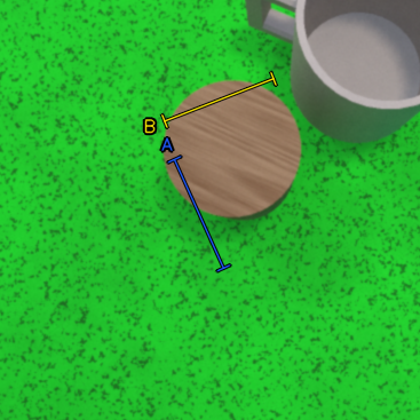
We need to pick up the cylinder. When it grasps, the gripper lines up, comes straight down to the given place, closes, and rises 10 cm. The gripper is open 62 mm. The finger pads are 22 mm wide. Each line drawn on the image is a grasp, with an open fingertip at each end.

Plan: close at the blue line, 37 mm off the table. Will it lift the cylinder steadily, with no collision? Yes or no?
No
